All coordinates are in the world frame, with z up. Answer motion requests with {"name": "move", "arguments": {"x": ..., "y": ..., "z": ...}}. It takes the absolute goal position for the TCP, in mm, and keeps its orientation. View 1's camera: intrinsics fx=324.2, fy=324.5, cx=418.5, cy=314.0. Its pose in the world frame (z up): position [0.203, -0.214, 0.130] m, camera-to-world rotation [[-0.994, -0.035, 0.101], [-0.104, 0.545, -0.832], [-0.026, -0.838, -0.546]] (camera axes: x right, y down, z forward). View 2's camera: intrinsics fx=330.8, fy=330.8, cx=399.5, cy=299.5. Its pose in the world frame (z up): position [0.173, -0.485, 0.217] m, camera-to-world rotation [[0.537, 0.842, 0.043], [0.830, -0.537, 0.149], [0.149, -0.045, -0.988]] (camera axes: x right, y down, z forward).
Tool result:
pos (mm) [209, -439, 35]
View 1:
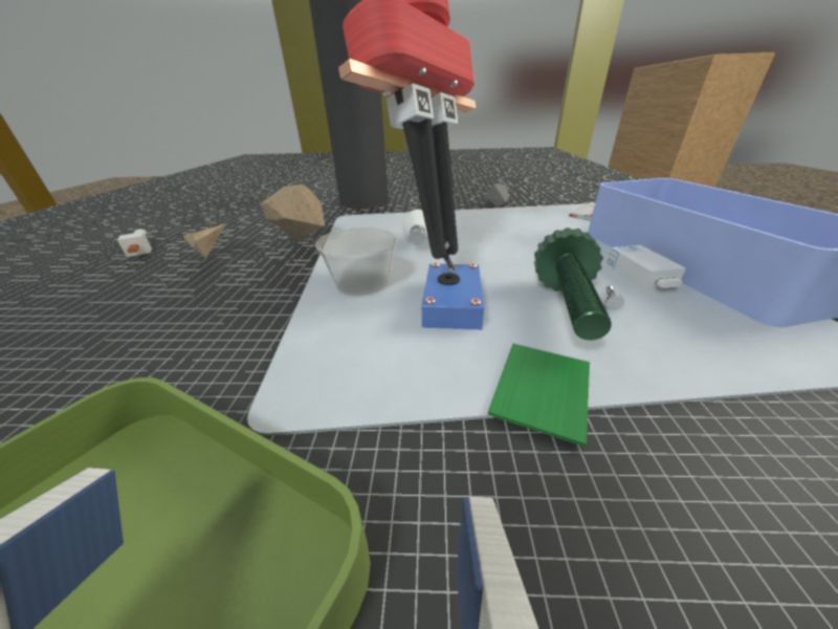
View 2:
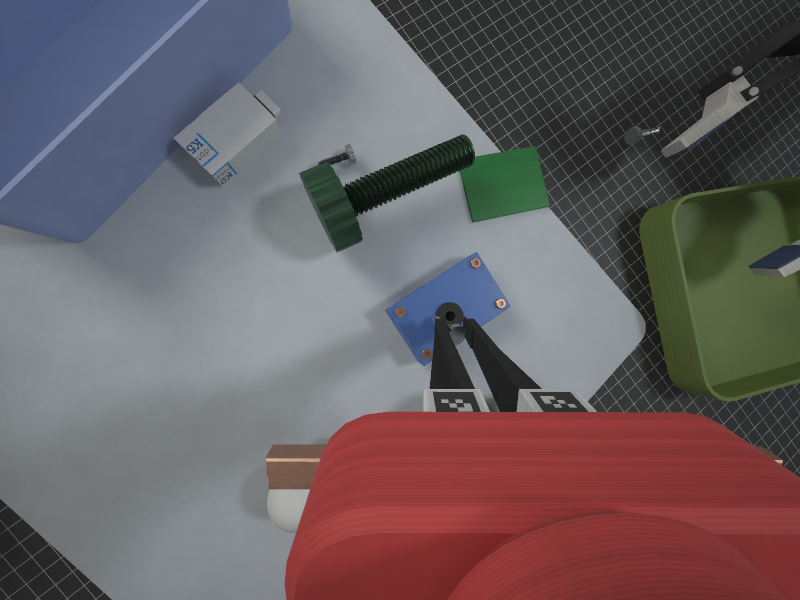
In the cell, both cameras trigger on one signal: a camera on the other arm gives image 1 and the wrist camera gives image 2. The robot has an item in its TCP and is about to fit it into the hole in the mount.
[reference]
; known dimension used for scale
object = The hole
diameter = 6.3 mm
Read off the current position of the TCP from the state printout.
[209, -439, 35]
